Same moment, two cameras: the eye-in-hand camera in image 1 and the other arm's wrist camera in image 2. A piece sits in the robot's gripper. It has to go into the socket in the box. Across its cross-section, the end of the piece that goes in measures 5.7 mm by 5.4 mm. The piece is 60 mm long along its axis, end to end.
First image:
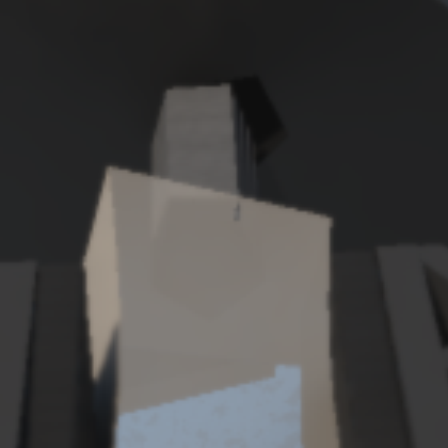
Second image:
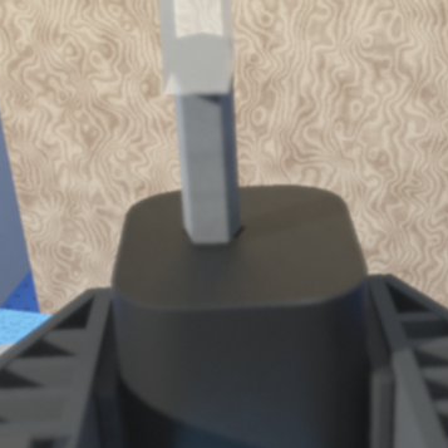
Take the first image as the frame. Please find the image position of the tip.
(201, 126)

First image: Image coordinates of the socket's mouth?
(227, 128)

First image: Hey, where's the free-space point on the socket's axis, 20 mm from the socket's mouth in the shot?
(268, 282)

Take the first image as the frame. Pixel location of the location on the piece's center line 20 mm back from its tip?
(207, 274)

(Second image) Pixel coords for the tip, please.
(212, 232)

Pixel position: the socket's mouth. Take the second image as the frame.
(214, 232)

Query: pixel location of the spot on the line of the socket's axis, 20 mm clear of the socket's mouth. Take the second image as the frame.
(201, 30)

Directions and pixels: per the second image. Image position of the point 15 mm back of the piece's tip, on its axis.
(202, 85)

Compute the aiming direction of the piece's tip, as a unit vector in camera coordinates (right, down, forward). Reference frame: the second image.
[0.04, 0.84, 0.54]

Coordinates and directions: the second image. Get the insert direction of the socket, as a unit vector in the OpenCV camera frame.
[0.04, 0.88, 0.47]

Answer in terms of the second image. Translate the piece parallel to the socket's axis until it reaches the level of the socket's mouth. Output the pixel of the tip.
(212, 237)

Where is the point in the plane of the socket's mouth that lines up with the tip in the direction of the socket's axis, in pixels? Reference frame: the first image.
(200, 122)

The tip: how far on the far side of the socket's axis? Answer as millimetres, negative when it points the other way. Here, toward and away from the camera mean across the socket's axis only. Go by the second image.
-1.6

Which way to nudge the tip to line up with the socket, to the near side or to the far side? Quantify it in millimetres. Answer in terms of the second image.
1.6 mm to the far side

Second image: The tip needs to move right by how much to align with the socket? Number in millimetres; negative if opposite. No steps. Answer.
0.2

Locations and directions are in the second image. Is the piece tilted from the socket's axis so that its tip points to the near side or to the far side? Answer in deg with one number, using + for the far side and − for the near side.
4.5

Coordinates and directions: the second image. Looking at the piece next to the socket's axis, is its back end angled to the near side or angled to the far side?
Near side

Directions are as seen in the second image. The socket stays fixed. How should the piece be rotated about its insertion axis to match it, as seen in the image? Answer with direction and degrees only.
counterclockwise 4.6 degrees
